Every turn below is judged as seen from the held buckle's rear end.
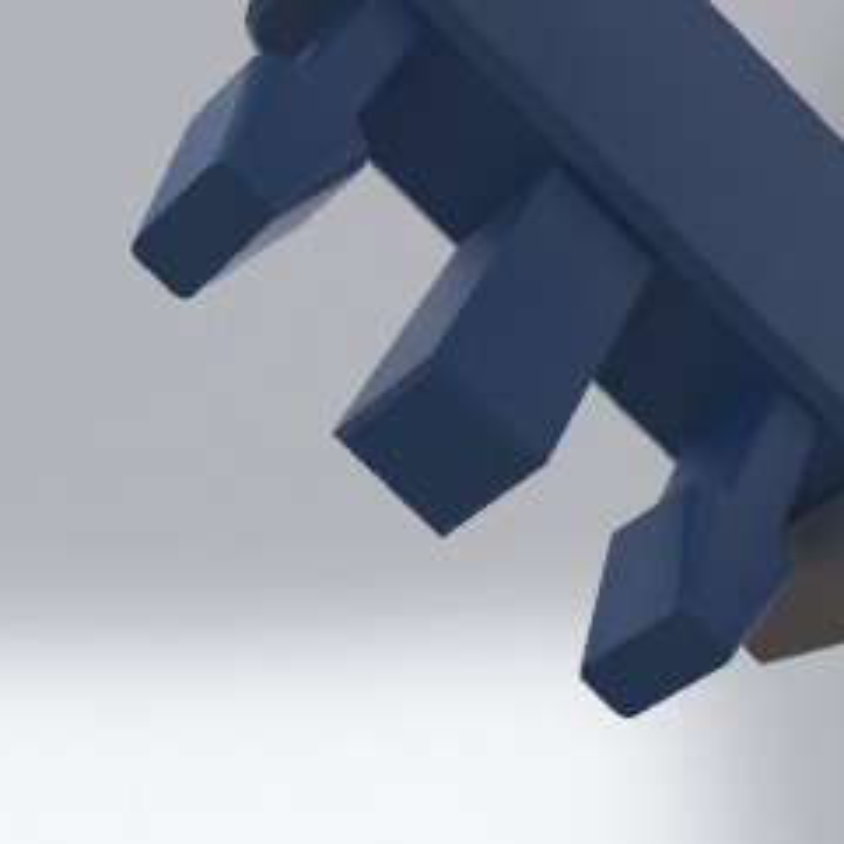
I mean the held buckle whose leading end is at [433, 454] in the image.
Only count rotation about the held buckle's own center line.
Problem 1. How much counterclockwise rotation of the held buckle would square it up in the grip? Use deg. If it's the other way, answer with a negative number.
8
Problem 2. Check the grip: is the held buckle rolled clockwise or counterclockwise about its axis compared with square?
clockwise
